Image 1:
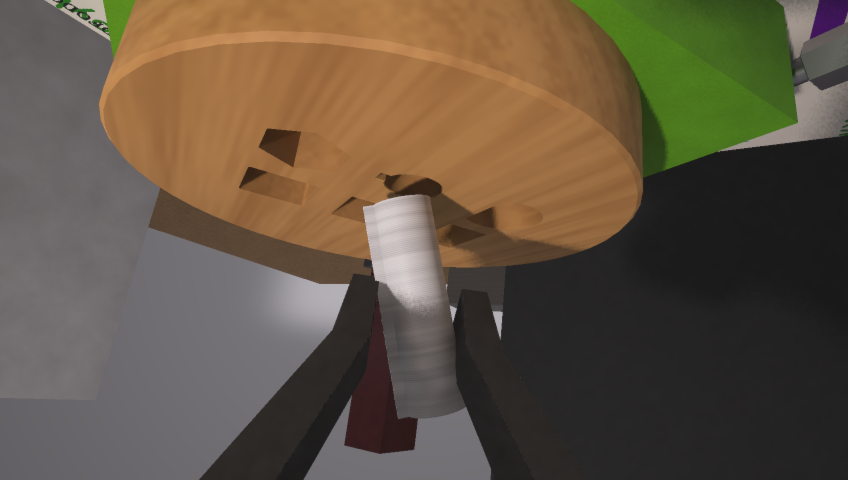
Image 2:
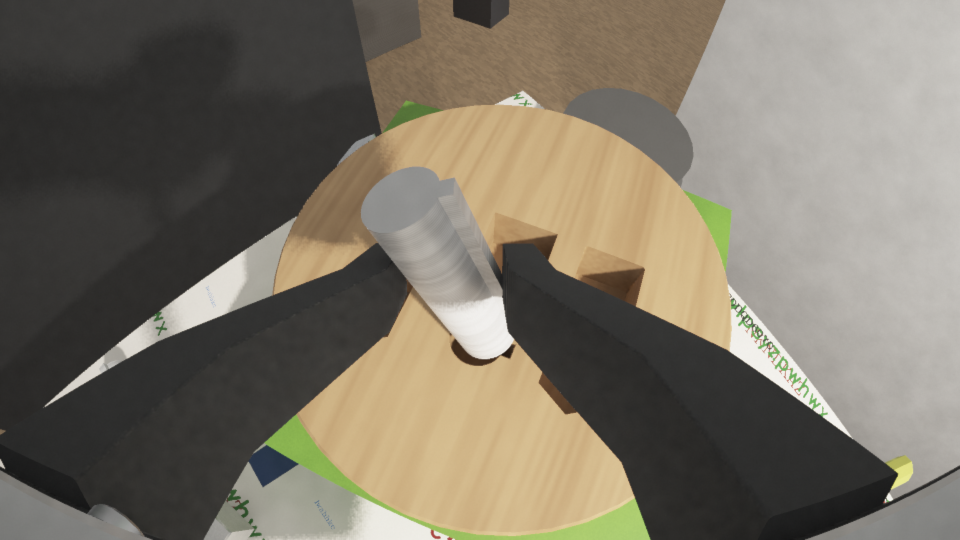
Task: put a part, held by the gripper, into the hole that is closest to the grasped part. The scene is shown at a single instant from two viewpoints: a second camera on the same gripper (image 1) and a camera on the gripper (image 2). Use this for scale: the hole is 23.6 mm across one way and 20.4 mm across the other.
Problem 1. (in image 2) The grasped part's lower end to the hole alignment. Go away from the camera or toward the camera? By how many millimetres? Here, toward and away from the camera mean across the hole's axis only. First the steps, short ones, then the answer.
Image 2: tip at (487, 332), hole at (477, 337)
Image 1: tip at (401, 202), hole at (413, 187)
Let g be the gap along the axis, d the offset away from image 2's camera, and s the offset to the right in image 2
s ≈ 3.5 mm
In image 2 it looks 2.0 mm out along the axis: 0.3 g + 0.95 d - 0.03 s = 2.0
In image 1 it looks 5.7 mm out along the axis: 0.92 g + 0.39 d - 0.03 s = 5.7
Solving: g = 6.2 mm, d = 0.3 mm
Answer: 0.3 mm toward

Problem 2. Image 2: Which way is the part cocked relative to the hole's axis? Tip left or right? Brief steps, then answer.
Tip at (487, 332)
50 mm back along its center line: (431, 248)
If it were straight, that would be at (492, 267)
The difference has a component of 62.8 px left
At about 4.0 px/mm, that's 62.8 / 4.0 = 15.7 mm
Its tail end leans asin(15.7 / 50) = 18° that way, so its tip points right
Answer: Right

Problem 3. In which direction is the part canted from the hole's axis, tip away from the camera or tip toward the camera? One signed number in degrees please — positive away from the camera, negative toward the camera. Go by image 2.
-8

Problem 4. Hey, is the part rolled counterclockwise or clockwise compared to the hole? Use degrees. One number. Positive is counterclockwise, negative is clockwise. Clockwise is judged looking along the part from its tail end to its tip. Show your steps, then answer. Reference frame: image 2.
Across its tip, its midline runs from (456, 335) to (520, 328)
Matched to the hole, that would run from (459, 324) to (518, 340)
So it's rolled about 22° counterclockwise
Answer: 22

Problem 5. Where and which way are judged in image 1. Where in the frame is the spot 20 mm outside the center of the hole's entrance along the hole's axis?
(406, 242)

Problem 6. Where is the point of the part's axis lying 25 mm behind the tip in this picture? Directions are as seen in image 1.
(413, 274)

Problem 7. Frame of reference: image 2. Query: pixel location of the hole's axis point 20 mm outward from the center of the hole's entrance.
(477, 318)

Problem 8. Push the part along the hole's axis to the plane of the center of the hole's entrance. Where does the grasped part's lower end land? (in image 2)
(487, 337)

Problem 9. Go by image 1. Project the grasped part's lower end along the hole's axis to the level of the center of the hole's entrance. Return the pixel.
(403, 185)
